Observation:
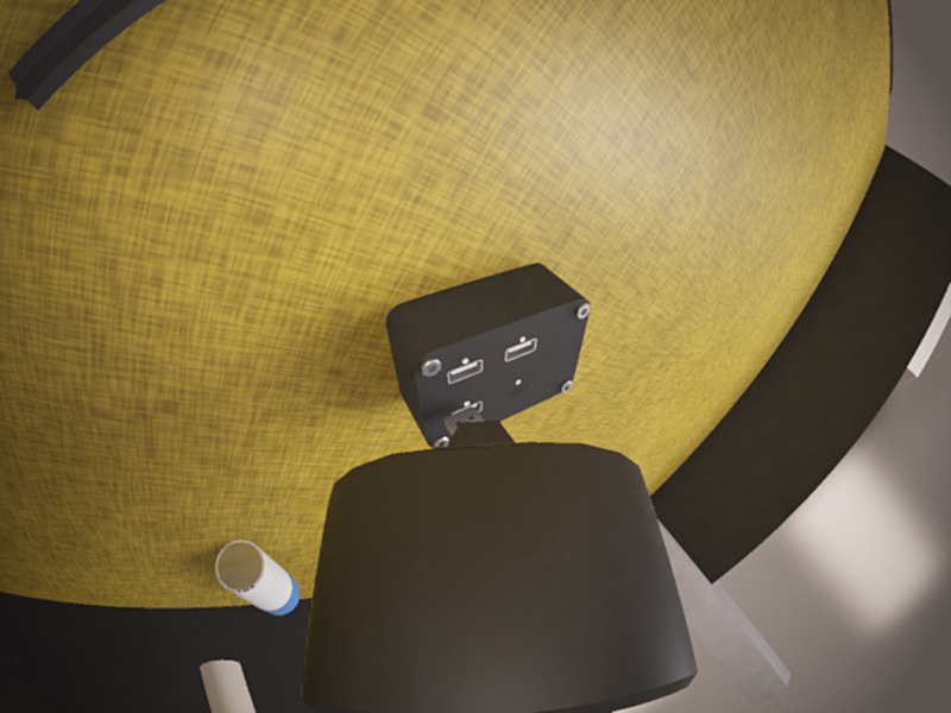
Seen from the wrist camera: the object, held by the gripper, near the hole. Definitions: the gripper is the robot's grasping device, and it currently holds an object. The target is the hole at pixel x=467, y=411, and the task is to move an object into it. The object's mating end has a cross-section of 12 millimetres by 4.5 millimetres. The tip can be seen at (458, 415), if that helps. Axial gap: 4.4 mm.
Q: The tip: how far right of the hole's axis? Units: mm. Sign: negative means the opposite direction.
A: -3.6

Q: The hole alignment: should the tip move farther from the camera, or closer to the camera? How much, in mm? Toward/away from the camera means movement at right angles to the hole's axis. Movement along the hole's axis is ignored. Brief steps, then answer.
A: Tip at (458, 415), hole at (467, 411)
Gap along the axis ≈ 4.4 mm
Pushed straight in, it lands at (453, 407)
Its miss has a component of 11.1 px closer to the camera
Scale that way ≈ 1.45 px/mm
Offset = 11.1 / 1.45 = 7.7 mm
So: farther, 7.7 mm

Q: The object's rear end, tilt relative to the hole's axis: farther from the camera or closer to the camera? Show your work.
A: Tip at (458, 415)
10 mm back along its center line: (471, 432)
If it were straight, that would be at (470, 435)
The difference has a component of 1.6 px closer to the camera
At about 1.42 px/mm, that's 1.6 / 1.42 = 1.1 mm
Its rear end leans asin(1.1 / 10) = 6° that way, so its tip points farther from the camera
So: closer
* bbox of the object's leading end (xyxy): [443, 405, 472, 426]
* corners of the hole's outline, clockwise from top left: (452, 413), (481, 401), (481, 409), (452, 421)
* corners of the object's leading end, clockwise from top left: (443, 417), (471, 405), (472, 413), (444, 426)
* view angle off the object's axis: 50 degrees
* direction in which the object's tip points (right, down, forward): [-0.50, -0.50, 0.71]
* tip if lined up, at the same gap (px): (472, 419)
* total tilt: 8 degrees
